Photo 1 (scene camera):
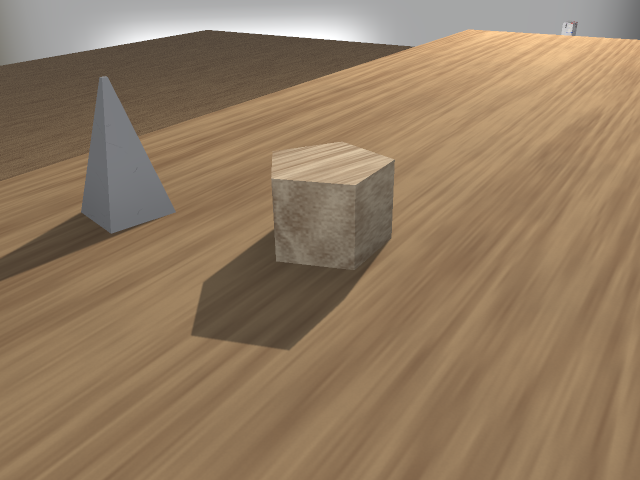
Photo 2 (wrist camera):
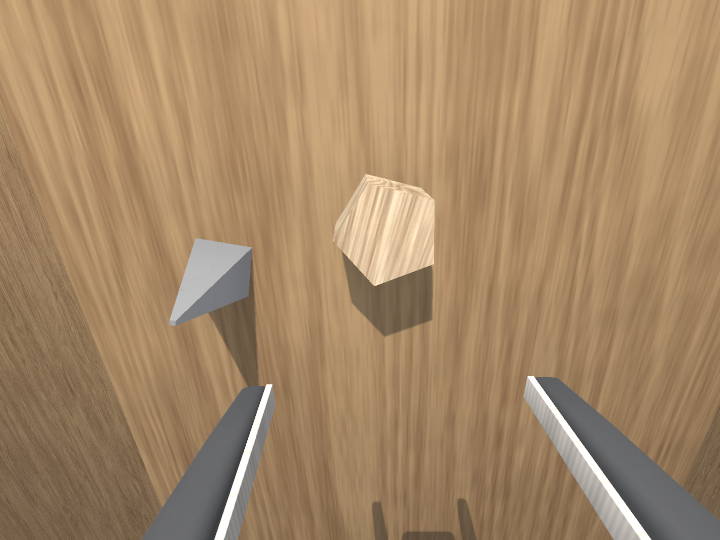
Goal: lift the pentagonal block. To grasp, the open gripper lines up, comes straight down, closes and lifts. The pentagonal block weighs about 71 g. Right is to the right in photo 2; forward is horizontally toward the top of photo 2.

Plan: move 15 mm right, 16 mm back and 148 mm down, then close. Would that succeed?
Yes.

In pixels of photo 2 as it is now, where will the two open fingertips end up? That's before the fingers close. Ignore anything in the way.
[345, 255] and [442, 252]

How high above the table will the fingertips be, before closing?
24 mm
